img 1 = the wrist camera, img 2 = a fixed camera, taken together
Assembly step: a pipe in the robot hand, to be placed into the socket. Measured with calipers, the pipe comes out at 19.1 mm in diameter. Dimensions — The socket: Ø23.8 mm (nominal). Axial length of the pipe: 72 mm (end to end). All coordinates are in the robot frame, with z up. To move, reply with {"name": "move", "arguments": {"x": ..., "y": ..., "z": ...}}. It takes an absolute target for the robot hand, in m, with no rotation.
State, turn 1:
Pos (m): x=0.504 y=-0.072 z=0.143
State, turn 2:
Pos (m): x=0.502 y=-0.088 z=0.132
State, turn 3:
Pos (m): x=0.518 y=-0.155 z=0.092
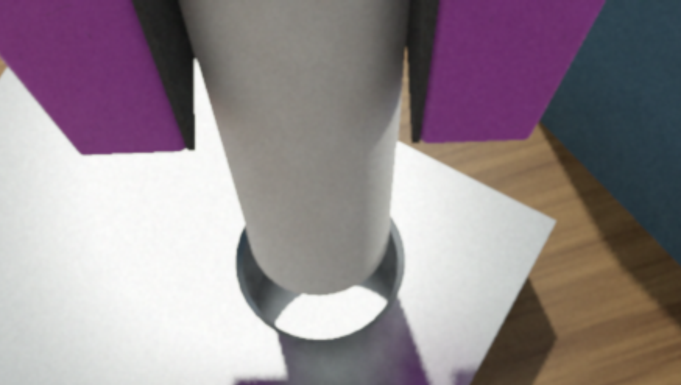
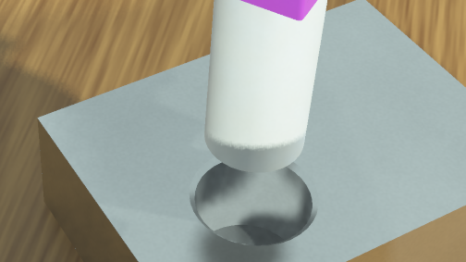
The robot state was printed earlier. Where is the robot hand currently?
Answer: x=0.518 y=-0.155 z=0.092
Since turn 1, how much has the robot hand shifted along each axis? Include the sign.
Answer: x=0.014 y=-0.083 z=-0.051
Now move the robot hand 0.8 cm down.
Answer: {"name": "move", "arguments": {"x": 0.518, "y": -0.155, "z": 0.084}}
